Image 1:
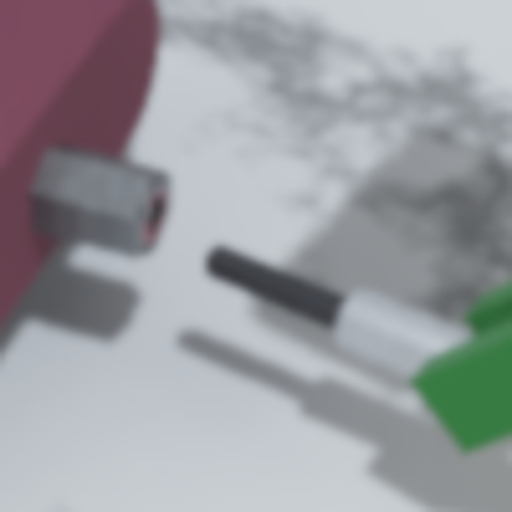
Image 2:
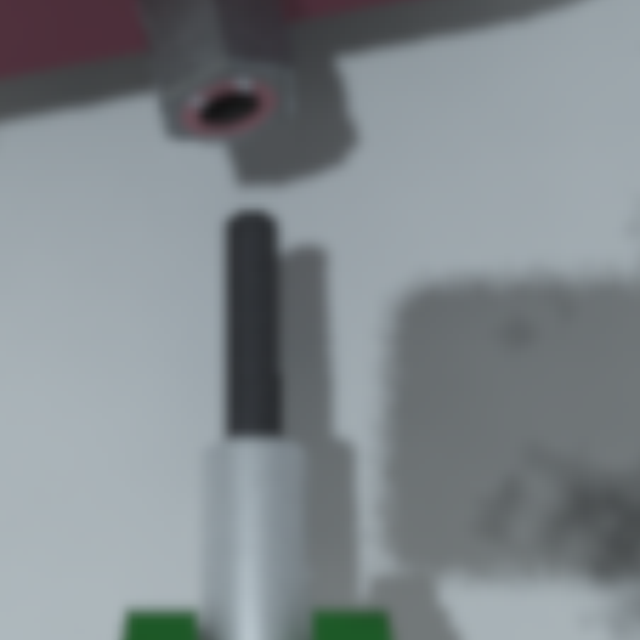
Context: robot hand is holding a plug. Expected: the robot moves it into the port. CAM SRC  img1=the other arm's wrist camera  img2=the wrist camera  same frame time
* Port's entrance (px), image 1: (155, 215)
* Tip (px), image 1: (210, 258)
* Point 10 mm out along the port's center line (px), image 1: (239, 238)
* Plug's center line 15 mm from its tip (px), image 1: (327, 308)
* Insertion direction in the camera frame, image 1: [-0.90, -0.22, 0.37]
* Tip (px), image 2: (250, 217)
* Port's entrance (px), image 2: (229, 108)
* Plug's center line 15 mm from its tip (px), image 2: (253, 413)
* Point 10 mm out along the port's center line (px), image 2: (256, 232)
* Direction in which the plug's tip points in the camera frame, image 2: [0.02, -0.95, 0.31]
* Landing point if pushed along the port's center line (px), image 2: (234, 140)
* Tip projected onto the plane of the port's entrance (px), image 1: (156, 243)
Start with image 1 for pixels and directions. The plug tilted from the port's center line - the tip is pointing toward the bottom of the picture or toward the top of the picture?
Up
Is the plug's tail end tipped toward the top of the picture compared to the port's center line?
No
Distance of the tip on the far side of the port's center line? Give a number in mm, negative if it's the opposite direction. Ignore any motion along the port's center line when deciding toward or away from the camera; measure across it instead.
3
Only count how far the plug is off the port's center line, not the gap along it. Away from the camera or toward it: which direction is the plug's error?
Away from the camera.
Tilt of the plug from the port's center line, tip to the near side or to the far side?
Far side
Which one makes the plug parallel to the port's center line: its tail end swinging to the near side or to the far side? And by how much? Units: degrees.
7.3° to the far side
